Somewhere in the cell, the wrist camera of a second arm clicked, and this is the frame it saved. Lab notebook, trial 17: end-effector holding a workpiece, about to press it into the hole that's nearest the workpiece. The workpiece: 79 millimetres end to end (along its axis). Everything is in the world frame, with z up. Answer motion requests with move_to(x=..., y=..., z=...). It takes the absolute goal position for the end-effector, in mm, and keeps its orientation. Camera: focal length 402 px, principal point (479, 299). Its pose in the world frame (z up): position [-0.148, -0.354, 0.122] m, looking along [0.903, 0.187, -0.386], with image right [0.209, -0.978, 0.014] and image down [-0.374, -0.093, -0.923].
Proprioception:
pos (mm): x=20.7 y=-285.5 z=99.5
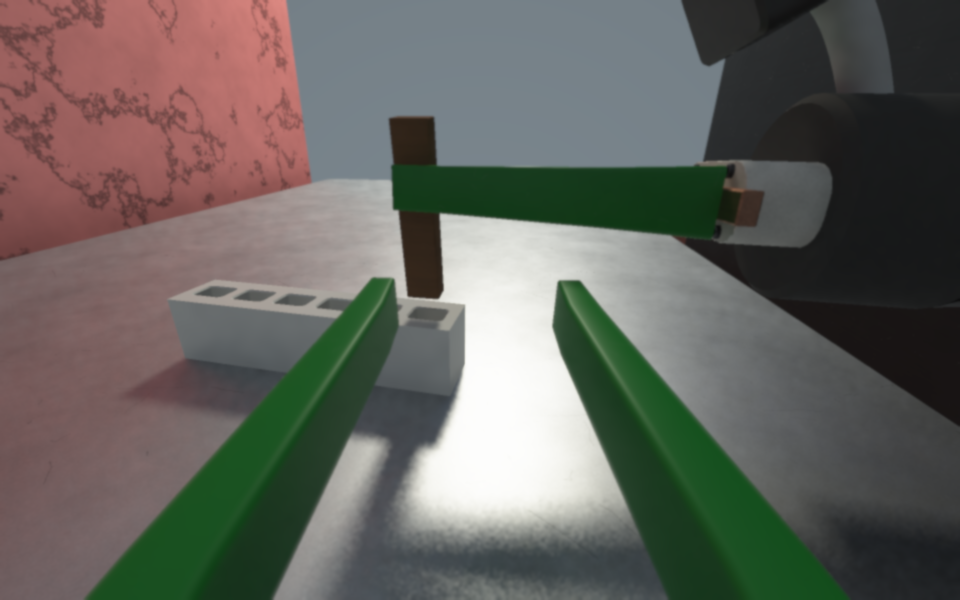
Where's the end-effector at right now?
x=20.7 y=-285.5 z=99.5
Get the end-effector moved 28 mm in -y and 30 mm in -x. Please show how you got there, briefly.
Now at x=20.7 y=-285.5 z=99.5
Move by x=-30.0 y=-28.0 z=0.0
x: 20.7 - 30.0 = -9.3
y: -285.5 - 28.0 = -313.5
z: 99.5 + 0.0 = 99.5
Final answer: move_to(x=-9.3, y=-313.5, z=99.5)
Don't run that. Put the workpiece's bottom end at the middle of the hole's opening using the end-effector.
move_to(x=22.0, y=-285.7, z=88.1)
